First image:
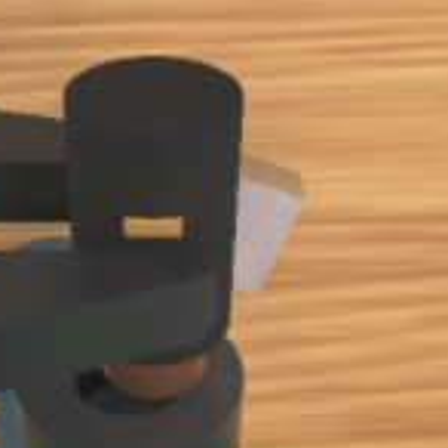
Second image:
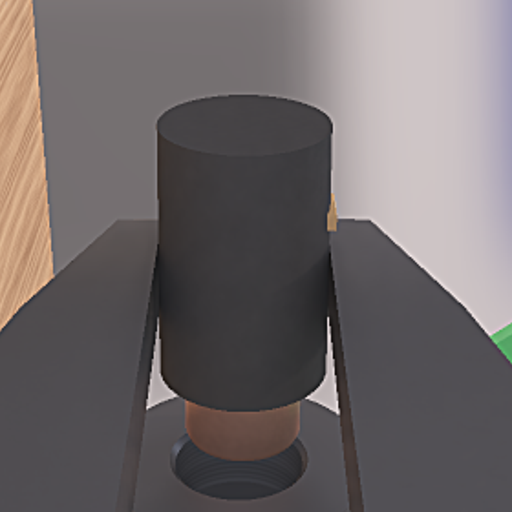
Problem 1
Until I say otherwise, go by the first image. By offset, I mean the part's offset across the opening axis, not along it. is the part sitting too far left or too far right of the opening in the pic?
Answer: too far right
